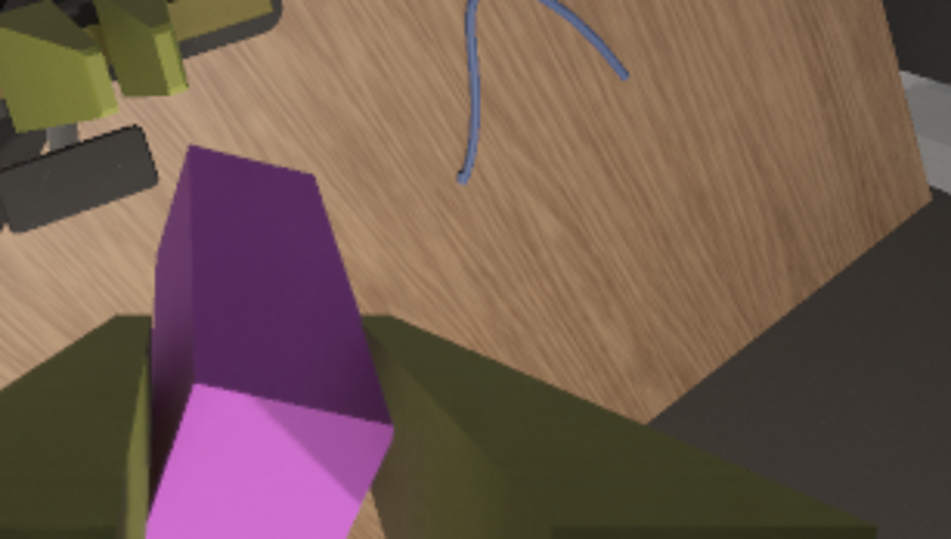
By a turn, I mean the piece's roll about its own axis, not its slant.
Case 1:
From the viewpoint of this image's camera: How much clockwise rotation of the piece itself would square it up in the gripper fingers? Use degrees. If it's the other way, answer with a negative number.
-15

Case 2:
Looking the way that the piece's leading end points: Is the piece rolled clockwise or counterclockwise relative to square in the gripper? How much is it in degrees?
15° clockwise
